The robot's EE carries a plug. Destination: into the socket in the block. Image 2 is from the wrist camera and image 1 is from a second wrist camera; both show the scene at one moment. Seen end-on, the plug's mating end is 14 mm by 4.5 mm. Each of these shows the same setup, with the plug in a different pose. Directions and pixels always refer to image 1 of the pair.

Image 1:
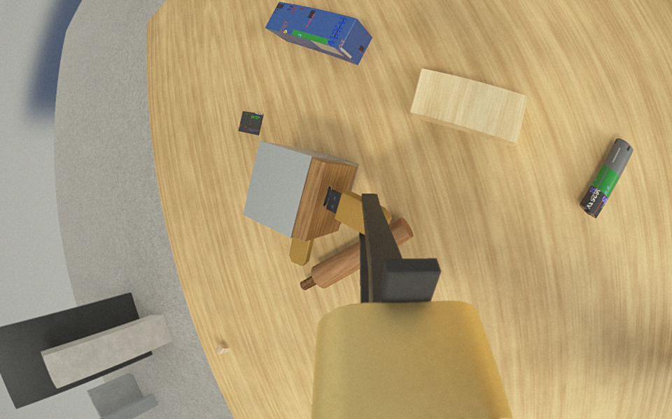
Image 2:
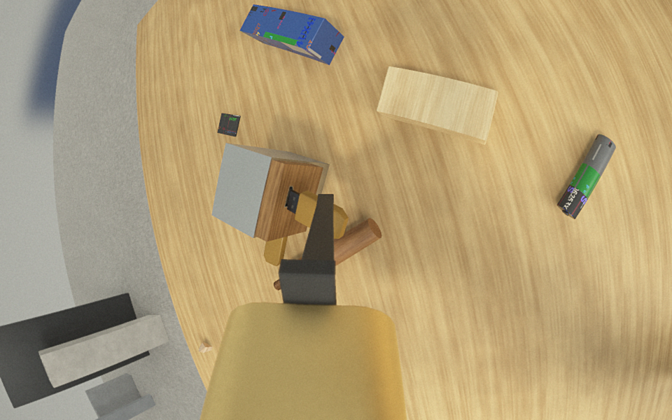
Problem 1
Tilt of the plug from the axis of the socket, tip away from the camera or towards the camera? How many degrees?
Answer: towards, 1°

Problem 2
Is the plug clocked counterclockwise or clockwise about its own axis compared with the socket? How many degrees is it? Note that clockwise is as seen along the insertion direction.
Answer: counterclockwise, 13°

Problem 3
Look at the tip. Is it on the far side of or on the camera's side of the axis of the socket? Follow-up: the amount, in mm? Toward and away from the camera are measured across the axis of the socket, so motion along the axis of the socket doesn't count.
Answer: camera's side, 5.1 mm

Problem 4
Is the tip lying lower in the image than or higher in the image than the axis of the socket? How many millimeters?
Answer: lower, 1.1 mm

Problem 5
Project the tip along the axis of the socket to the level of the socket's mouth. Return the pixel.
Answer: (323, 196)

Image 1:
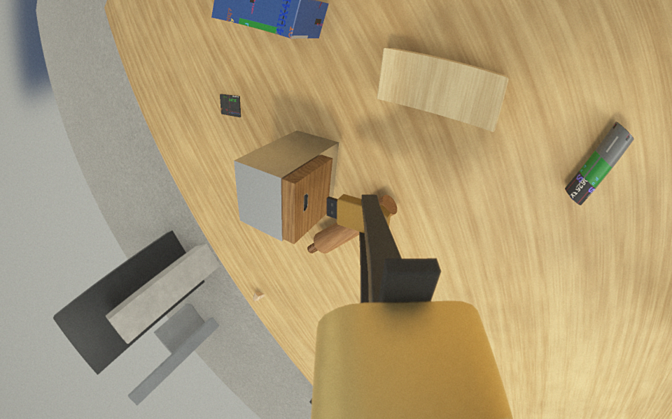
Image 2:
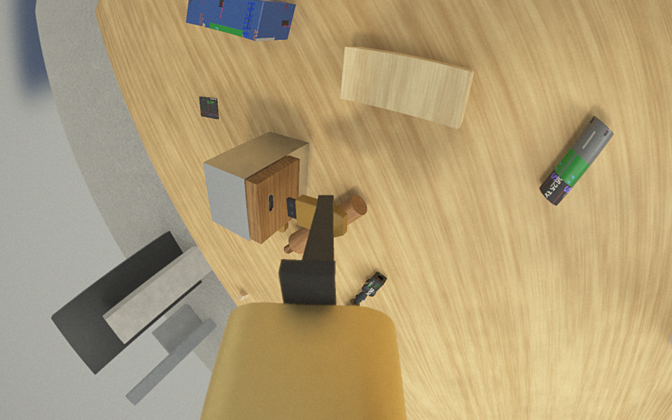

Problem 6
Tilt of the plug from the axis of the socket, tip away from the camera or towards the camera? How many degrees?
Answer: away, 3°

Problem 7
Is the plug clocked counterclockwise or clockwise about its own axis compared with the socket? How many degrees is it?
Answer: counterclockwise, 1°

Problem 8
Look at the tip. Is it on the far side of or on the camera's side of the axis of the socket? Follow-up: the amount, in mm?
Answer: camera's side, 15.6 mm

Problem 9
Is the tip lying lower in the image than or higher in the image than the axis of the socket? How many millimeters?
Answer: higher, 3.7 mm

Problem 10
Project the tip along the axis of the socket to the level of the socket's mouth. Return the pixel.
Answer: (298, 193)
